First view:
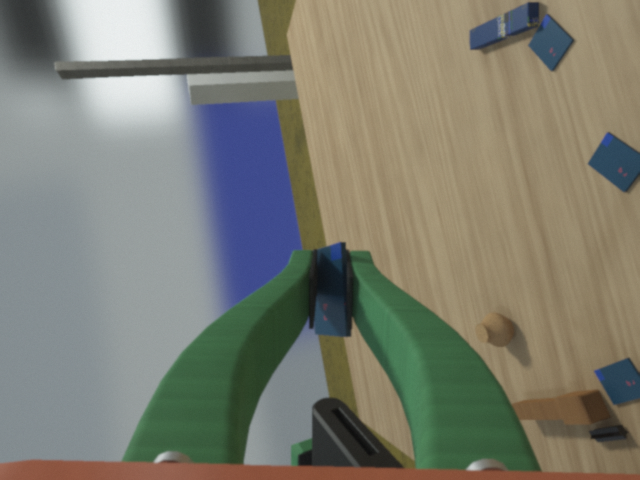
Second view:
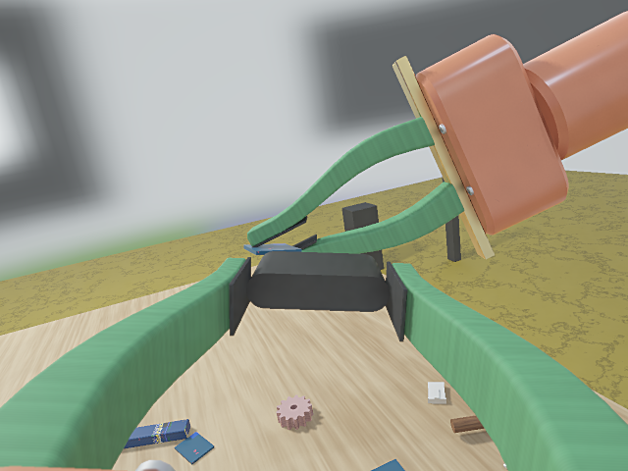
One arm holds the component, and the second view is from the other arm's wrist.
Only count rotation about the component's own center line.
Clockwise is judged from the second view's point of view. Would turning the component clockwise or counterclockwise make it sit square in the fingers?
counterclockwise
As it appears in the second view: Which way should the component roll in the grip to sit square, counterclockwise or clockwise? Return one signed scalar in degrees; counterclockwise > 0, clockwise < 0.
27.7
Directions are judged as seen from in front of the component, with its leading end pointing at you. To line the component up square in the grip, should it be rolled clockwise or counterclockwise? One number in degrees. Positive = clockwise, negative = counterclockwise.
-27.7
